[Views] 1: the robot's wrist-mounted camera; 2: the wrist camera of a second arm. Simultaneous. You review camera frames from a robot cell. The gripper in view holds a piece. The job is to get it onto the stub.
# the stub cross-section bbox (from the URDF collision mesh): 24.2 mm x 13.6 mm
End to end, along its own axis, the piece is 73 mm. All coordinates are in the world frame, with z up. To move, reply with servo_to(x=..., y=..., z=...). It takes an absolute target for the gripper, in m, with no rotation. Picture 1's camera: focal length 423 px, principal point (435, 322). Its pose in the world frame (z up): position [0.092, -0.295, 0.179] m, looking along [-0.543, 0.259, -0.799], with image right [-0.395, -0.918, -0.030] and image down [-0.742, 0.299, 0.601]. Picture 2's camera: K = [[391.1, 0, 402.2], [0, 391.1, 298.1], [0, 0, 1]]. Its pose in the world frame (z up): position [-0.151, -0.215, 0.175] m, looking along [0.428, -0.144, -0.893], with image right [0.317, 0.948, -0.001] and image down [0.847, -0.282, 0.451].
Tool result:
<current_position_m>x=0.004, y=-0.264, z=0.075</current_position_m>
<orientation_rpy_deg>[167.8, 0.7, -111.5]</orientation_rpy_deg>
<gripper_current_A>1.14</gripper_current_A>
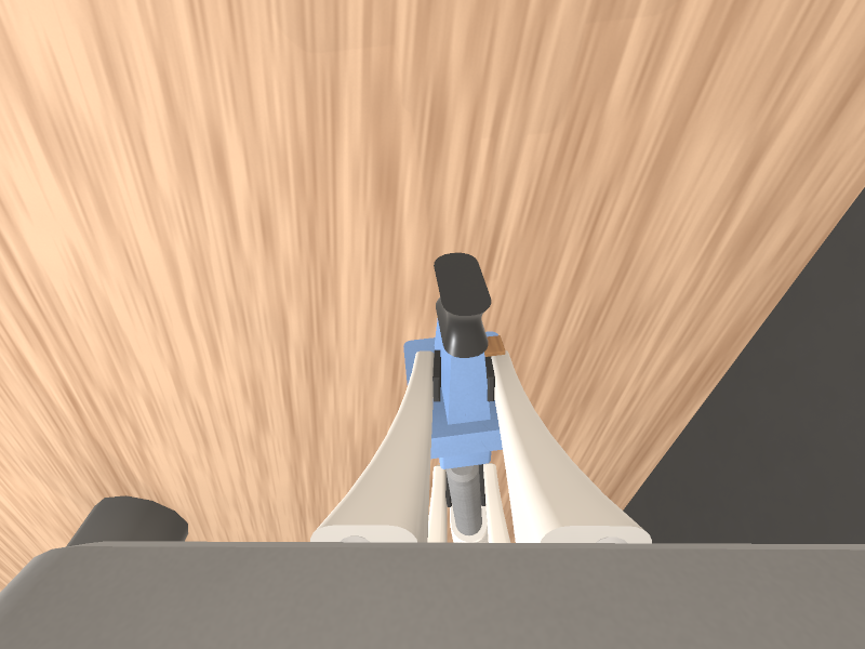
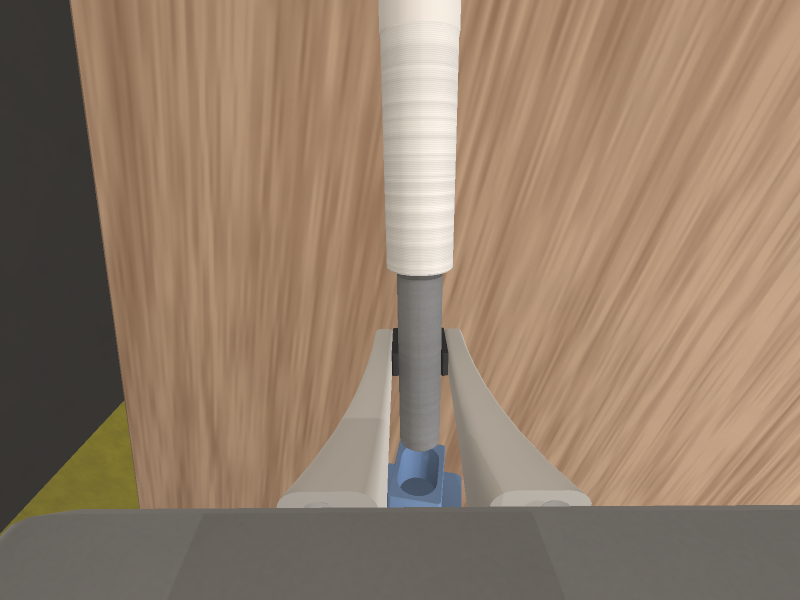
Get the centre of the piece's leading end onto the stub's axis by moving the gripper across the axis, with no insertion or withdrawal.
servo_to(x=0.004, y=-0.264, z=0.075)

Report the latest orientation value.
[167.8, 0.7, -111.5]
